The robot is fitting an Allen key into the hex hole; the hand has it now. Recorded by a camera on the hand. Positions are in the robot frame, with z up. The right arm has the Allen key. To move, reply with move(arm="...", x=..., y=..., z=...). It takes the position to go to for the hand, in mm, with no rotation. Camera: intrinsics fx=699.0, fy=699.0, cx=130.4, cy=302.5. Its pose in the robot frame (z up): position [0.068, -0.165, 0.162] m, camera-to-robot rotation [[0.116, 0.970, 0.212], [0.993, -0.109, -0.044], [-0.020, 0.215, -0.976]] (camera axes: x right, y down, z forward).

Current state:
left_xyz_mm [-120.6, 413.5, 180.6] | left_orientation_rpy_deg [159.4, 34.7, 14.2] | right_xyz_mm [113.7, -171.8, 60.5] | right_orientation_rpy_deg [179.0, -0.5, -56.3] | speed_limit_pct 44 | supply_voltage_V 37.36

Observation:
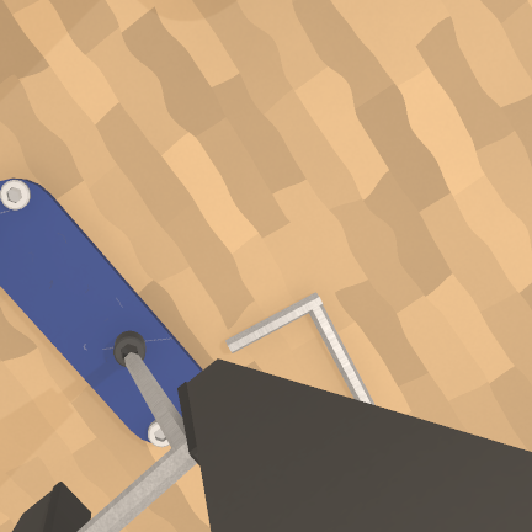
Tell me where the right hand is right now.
[113.7, -171.8, 60.5]
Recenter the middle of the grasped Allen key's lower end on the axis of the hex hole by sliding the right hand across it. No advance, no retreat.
move(arm="right", x=112.8, y=-172.3, z=60.5)
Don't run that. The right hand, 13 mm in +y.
move(arm="right", x=113.7, y=-158.8, z=60.5)
